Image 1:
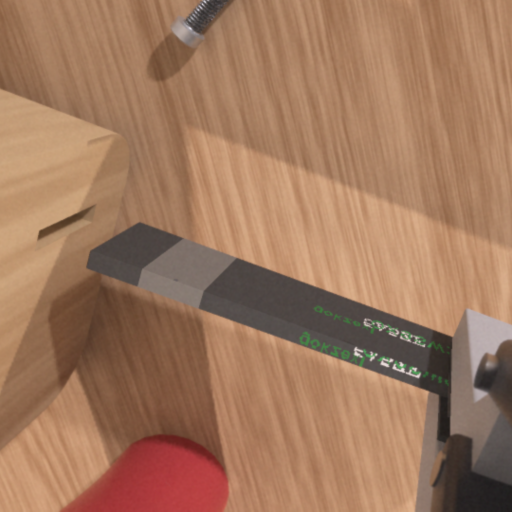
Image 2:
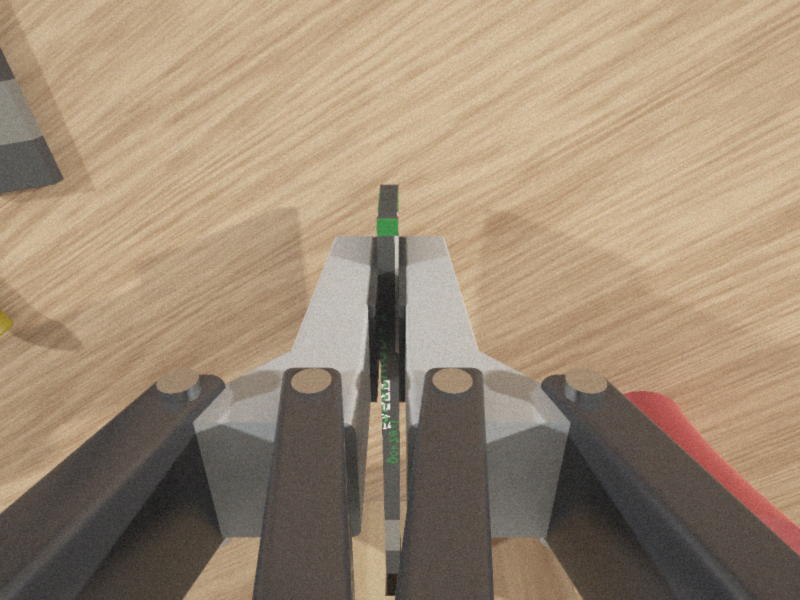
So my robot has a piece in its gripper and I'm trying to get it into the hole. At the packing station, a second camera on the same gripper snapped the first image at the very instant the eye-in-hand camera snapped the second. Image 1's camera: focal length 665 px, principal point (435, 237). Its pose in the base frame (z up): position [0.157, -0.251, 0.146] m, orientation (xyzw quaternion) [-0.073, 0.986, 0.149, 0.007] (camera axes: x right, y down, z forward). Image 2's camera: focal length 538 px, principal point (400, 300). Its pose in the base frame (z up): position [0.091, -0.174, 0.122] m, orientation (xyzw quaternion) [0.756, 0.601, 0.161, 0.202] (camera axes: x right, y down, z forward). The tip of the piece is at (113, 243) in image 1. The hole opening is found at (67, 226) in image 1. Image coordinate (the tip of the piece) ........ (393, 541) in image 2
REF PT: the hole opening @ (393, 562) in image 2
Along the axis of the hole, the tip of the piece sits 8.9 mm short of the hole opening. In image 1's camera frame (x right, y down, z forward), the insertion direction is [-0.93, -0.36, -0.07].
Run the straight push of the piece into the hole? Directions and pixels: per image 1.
Yes. It's lined up and straight, so push it straight in.
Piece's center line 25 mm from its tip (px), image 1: (240, 289)
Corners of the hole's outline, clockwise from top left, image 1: (39, 230), (96, 203), (92, 222), (34, 251)
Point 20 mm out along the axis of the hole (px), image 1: (170, 264)
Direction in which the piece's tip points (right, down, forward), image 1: [-0.93, -0.35, -0.07]
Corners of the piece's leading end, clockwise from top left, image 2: (387, 512), (400, 512), (400, 573), (385, 574)
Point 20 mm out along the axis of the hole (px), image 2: (392, 514)
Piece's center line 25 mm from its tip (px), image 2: (392, 476)
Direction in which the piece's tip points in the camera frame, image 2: [0.00, 0.87, 0.50]
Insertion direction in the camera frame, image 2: [0.00, 0.87, 0.50]
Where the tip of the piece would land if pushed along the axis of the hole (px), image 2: (393, 562)
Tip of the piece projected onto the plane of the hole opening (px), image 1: (67, 226)

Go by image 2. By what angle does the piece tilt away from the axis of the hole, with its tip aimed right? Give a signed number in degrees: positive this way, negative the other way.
0

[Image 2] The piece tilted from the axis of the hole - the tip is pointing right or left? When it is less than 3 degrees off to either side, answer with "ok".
ok
